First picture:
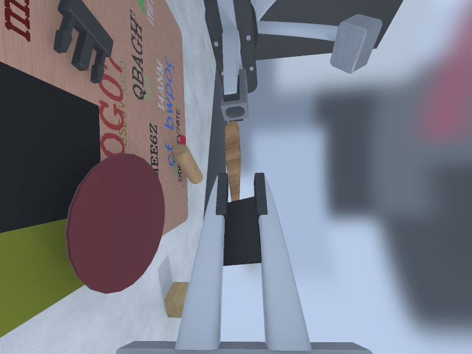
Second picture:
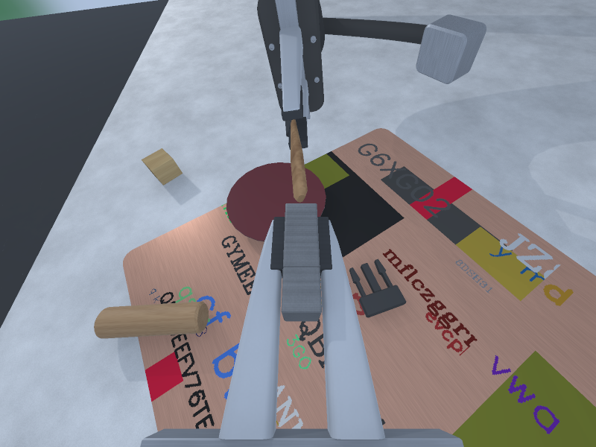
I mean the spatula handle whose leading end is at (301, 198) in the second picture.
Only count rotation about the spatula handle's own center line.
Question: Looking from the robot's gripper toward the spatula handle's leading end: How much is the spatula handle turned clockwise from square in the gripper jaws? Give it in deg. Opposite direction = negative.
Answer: -27

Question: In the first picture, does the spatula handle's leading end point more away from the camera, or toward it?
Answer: away
